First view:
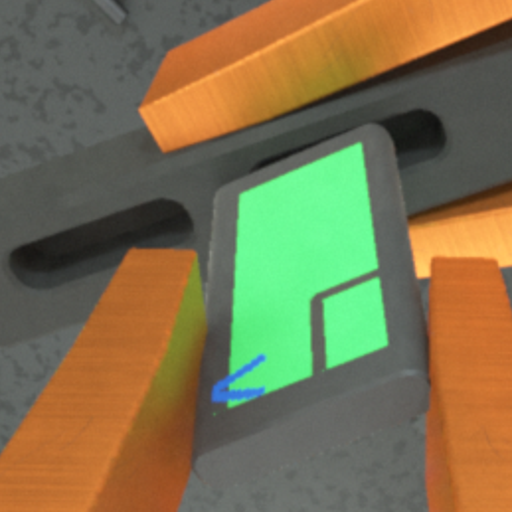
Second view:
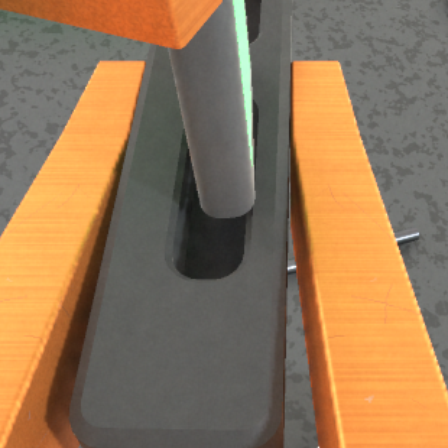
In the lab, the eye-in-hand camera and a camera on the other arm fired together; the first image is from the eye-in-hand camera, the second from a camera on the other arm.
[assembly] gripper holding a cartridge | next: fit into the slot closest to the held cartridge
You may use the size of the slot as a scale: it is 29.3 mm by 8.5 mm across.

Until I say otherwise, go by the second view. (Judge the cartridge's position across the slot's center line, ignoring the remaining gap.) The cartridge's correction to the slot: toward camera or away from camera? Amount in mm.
Toward camera, 6 mm.
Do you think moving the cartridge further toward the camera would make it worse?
No
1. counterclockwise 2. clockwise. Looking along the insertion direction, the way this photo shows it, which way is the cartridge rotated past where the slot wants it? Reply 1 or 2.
1
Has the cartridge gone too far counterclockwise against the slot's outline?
Yes
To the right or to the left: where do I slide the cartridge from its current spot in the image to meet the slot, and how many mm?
To the left, 2 mm
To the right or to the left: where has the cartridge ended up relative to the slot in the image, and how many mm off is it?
To the right, 2 mm
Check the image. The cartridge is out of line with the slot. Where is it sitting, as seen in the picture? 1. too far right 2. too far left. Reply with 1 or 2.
1
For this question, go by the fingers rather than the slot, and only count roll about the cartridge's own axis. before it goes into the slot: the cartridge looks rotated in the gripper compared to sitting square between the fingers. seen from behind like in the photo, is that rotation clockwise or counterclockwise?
counterclockwise
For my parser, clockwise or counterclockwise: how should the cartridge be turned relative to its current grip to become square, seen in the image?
clockwise
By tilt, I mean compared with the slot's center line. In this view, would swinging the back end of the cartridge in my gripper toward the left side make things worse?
Yes
